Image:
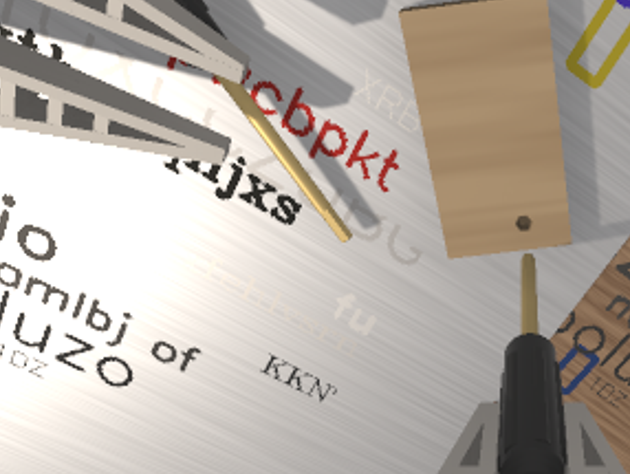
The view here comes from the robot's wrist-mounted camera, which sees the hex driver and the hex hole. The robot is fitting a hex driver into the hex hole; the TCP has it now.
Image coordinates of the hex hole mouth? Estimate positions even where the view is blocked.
[524, 223]

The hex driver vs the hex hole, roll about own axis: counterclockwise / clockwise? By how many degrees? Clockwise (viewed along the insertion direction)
Unclear from this view: probably between 26 degrees clockwise and 9 degrees counterclockwise. A closer look or another angle would help.

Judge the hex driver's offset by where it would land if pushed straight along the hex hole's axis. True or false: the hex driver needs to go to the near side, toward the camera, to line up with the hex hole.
True

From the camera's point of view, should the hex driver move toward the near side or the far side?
Toward the near side.

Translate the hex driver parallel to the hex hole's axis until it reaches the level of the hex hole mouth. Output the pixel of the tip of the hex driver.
[528, 257]

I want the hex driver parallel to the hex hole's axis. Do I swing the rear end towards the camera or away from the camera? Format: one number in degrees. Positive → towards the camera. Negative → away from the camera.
1

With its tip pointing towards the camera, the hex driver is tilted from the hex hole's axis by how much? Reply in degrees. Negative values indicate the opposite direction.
1

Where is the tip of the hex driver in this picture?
[528, 259]

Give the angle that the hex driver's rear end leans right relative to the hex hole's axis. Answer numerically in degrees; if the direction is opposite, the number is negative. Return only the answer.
1

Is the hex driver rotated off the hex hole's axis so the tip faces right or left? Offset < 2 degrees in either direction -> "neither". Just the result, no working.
neither
